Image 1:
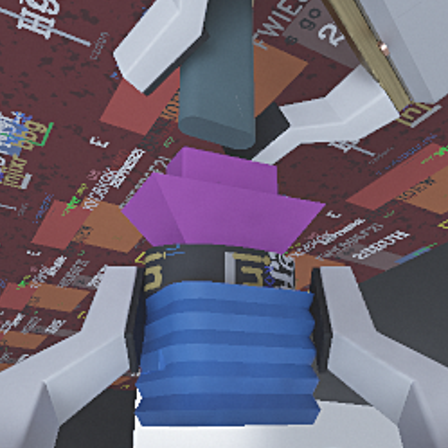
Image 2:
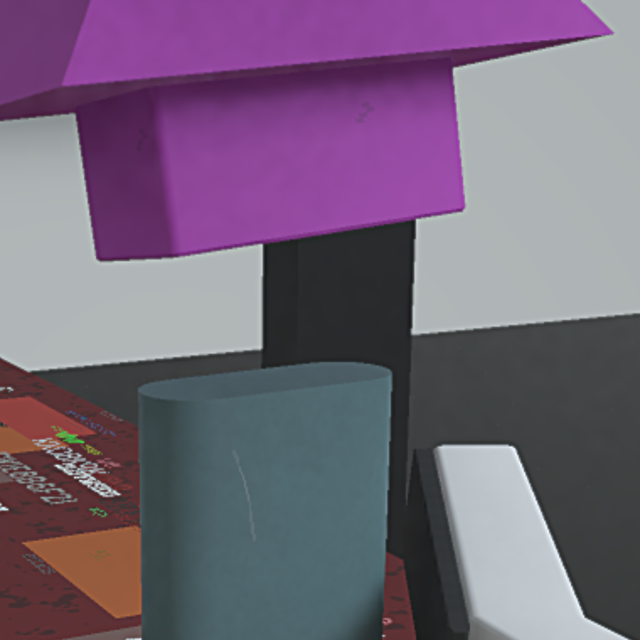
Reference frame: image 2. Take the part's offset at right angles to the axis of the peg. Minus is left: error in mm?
1.1 mm
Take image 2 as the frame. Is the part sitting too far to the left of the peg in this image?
No
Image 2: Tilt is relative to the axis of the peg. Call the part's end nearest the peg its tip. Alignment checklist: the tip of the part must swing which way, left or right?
left
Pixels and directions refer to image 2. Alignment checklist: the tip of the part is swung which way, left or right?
right
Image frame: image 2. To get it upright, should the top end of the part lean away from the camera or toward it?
toward
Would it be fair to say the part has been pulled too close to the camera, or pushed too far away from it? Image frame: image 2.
pulled
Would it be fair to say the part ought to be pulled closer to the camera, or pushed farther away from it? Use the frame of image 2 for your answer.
pushed
